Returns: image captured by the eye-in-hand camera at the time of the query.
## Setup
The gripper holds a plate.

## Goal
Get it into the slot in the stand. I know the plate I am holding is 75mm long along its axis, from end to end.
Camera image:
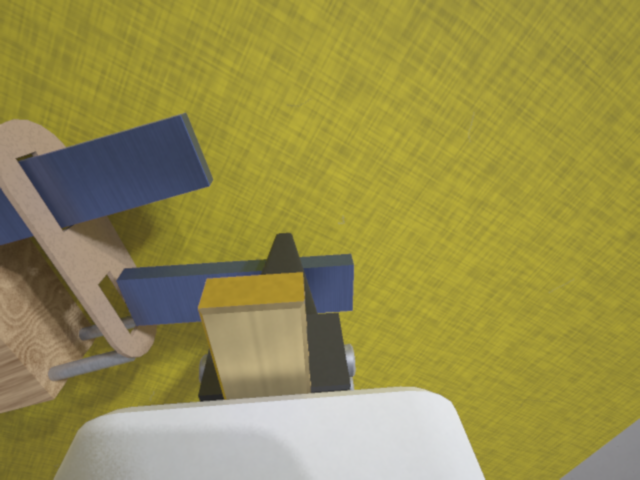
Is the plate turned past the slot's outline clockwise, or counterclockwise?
counterclockwise

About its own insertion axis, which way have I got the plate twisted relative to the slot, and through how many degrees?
Counterclockwise, through 7 degrees.

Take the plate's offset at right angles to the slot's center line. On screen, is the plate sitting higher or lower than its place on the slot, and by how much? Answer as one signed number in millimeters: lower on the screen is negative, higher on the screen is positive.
+1.3 mm

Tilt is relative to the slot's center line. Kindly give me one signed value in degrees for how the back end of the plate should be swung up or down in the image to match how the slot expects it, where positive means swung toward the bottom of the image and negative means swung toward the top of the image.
-11°

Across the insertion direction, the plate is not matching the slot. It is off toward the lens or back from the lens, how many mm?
Toward the lens, 1.6 mm.

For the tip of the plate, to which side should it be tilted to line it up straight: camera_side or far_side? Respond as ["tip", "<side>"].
["tip", "far_side"]

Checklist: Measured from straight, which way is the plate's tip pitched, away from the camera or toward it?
The tip is pitched 5° toward the camera.
